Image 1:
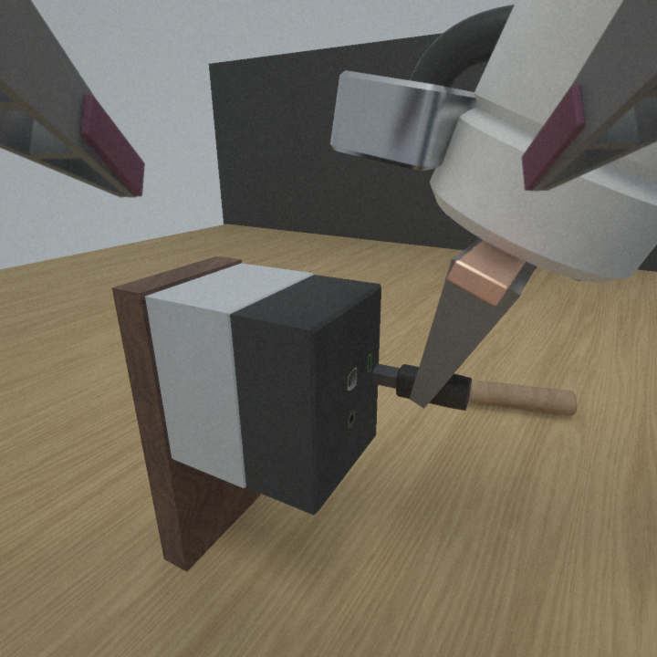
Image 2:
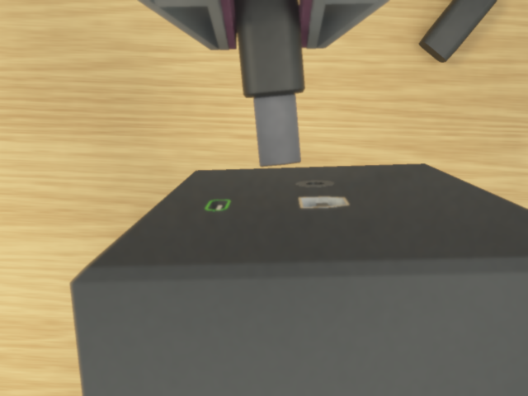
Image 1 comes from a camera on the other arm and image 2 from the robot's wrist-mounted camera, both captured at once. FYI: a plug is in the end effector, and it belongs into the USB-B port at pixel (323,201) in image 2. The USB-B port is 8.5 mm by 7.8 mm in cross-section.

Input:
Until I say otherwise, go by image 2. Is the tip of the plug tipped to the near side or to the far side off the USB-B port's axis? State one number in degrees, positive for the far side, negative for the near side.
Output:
0

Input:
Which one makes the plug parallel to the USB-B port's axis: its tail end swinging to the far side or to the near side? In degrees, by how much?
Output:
0 degrees

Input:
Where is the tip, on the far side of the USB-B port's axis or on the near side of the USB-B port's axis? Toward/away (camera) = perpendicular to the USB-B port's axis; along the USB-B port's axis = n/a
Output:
Near side

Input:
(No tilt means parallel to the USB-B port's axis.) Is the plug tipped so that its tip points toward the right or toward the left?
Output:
Its tip points toward the right.

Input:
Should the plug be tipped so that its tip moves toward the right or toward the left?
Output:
Its tip should move toward the left.

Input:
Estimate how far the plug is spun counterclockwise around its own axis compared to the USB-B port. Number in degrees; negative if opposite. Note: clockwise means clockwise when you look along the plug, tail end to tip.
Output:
1
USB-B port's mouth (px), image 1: [351, 380]
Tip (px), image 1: [374, 374]
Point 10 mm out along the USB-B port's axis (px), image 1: [372, 385]
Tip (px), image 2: [280, 162]
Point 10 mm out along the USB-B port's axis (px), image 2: [322, 148]
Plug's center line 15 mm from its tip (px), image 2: [272, 78]
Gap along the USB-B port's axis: 7.7 mm
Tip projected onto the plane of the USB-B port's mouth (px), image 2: [281, 204]
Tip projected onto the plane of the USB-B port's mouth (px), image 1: [359, 370]

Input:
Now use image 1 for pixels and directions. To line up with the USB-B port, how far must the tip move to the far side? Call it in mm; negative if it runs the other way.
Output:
-6.2

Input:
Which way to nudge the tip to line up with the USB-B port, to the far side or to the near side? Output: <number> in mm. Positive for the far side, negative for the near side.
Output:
-6.2

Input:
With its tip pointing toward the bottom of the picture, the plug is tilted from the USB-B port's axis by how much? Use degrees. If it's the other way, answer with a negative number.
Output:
1

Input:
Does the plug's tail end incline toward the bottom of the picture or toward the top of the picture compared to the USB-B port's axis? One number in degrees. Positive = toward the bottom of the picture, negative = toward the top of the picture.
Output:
-1
